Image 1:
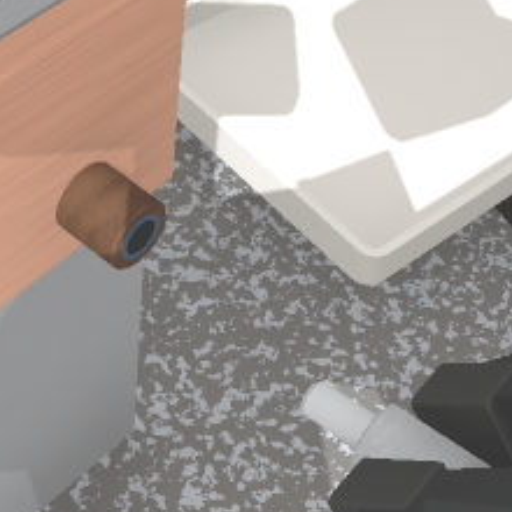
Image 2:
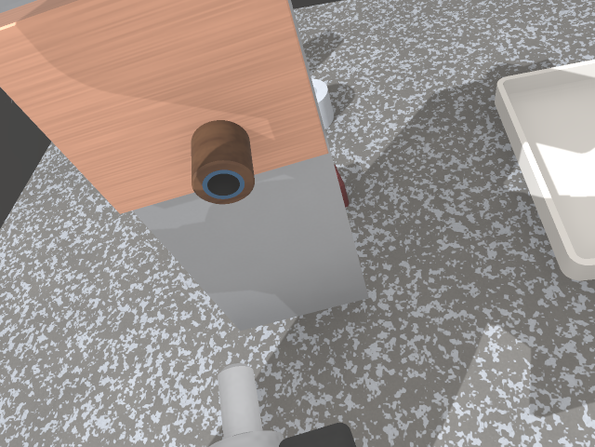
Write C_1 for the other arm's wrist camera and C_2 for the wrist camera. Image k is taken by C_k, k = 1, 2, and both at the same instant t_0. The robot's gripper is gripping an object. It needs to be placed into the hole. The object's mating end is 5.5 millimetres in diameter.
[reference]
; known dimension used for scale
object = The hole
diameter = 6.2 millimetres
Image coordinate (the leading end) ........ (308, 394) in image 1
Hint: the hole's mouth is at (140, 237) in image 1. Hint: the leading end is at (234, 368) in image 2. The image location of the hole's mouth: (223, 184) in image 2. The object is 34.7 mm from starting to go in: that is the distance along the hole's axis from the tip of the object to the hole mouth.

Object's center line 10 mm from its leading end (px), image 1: (366, 432)
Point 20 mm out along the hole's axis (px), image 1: (241, 312)
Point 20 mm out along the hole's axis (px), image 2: (229, 272)
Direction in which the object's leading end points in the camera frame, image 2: [-0.21, -0.76, 0.62]
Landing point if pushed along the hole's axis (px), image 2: (223, 200)
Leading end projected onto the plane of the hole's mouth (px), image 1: (132, 261)
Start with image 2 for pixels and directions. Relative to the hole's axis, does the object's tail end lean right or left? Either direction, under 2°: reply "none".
Right
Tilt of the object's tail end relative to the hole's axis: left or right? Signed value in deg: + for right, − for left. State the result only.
+3
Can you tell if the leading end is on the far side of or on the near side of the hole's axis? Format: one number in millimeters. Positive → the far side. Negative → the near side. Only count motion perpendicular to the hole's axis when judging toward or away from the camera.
+4.6
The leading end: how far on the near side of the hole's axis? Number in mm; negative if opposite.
-4.6
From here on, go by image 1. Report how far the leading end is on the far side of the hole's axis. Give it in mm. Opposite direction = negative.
+2.7
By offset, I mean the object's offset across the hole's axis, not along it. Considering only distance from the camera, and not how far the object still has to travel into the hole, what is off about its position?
It is too far from the camera
